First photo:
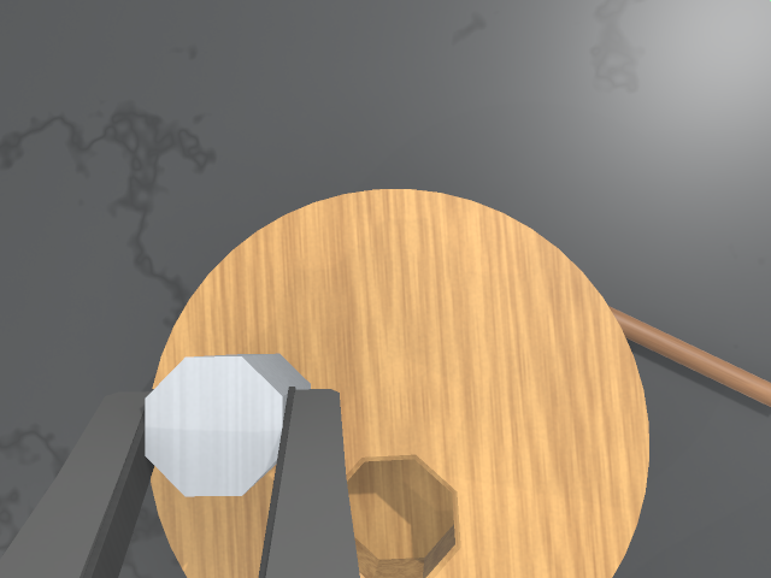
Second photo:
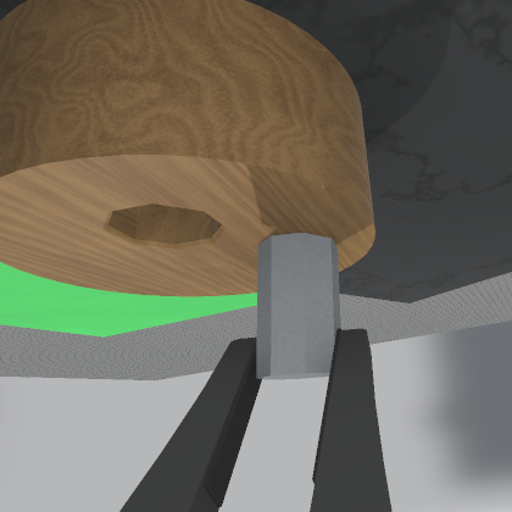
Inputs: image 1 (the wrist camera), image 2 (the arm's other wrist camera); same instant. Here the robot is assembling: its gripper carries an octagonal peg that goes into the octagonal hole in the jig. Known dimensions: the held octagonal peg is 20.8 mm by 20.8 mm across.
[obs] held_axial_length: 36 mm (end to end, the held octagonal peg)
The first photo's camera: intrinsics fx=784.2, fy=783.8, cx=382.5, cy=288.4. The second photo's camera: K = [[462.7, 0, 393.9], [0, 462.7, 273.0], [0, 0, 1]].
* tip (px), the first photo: (258, 406)
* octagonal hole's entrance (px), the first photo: (392, 522)
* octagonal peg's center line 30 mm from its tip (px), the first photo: (223, 421)
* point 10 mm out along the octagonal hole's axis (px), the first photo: (389, 535)
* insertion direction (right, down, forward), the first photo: [0.08, 0.06, 1.00]
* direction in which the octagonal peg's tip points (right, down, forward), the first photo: [0.03, 0.07, 1.00]
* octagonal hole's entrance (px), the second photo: (166, 228)
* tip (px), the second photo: (298, 246)
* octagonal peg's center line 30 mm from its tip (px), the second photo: (300, 352)
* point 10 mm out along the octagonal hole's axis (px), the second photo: (165, 267)
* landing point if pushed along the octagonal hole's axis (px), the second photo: (298, 244)
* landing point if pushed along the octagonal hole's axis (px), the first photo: (259, 406)
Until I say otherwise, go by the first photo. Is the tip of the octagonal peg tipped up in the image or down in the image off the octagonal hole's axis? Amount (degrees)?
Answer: down, 1°
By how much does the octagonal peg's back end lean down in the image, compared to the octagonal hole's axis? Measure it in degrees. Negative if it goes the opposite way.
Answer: -1
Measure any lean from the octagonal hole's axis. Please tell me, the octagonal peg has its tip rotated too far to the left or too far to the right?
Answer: Too far to the left.
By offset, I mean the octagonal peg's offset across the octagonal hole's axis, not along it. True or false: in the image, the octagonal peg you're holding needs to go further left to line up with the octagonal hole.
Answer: False
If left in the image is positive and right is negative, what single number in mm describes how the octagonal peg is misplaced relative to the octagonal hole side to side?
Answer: +26 mm
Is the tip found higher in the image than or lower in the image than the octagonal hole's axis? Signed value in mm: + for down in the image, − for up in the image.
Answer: -22
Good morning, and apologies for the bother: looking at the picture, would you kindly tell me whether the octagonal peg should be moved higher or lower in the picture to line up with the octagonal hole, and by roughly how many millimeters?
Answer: Lower, by 22 mm
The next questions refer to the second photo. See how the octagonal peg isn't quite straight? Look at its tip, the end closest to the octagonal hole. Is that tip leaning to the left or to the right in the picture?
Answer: Right
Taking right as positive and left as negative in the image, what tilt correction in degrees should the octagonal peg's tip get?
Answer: -2°
